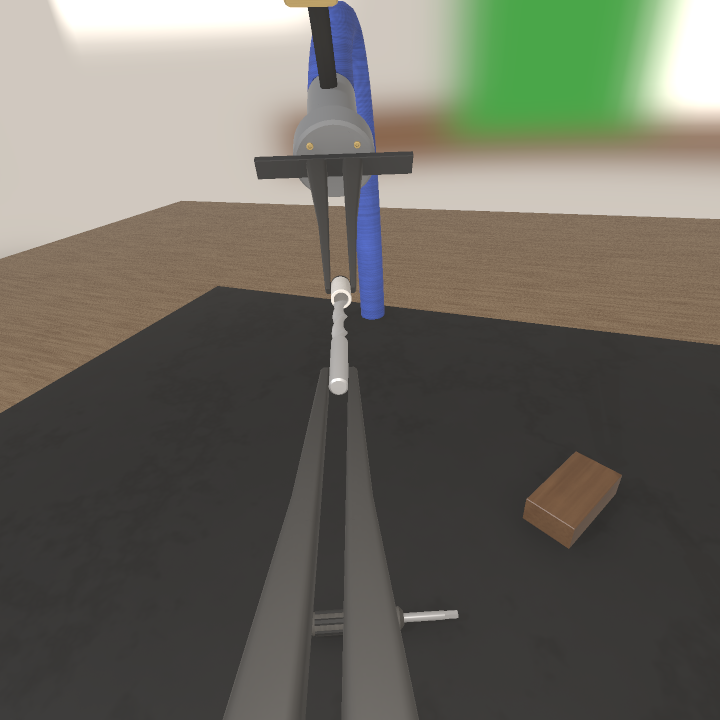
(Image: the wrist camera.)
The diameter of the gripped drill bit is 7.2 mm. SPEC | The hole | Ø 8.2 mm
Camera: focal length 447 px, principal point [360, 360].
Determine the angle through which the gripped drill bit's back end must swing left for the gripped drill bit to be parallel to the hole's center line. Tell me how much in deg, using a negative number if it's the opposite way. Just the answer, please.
-1
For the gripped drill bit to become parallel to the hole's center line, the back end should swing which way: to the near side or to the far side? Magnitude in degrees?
1° to the far side
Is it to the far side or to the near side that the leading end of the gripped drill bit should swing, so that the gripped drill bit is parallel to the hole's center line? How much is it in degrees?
1° to the near side
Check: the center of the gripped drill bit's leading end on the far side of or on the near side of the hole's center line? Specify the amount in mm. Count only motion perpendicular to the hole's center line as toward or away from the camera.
4.0 mm to the near side
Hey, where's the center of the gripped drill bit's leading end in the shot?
[340, 303]
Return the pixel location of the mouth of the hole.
[341, 299]
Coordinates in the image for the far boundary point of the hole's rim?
[341, 306]
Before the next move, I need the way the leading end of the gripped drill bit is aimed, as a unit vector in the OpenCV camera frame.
[-0.03, -0.49, 0.87]
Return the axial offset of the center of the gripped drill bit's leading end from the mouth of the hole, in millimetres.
15.2
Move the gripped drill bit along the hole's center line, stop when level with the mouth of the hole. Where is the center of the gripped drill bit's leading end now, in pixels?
[339, 292]
